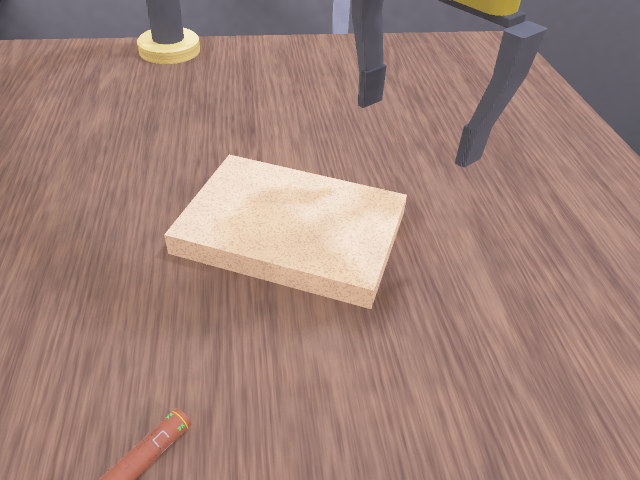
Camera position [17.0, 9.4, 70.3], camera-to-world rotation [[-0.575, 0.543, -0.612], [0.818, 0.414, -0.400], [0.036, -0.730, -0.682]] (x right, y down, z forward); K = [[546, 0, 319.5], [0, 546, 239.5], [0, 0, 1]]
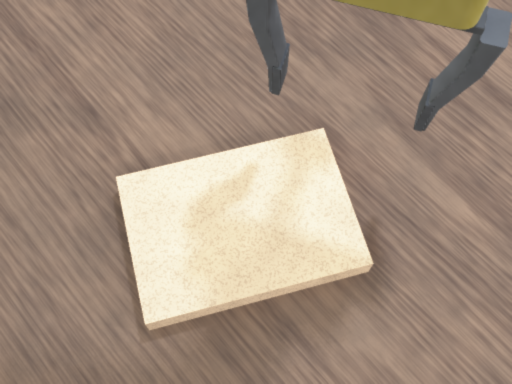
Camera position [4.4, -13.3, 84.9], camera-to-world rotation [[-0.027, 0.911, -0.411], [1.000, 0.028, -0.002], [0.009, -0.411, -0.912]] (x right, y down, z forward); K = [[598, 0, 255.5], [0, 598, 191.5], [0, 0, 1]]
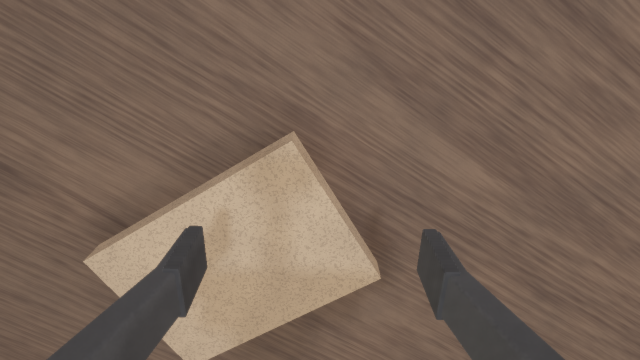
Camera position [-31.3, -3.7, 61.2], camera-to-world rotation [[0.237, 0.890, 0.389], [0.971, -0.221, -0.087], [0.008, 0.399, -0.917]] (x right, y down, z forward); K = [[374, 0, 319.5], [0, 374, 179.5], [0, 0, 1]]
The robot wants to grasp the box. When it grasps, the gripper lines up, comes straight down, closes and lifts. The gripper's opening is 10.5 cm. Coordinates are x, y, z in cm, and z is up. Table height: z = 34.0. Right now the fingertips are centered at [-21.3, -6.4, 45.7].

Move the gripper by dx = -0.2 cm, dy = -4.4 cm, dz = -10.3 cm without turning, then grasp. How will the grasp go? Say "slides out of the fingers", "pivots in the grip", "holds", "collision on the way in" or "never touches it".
collision on the way in

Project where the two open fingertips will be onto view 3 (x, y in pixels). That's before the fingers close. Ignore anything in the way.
[185, 179] and [325, 181]
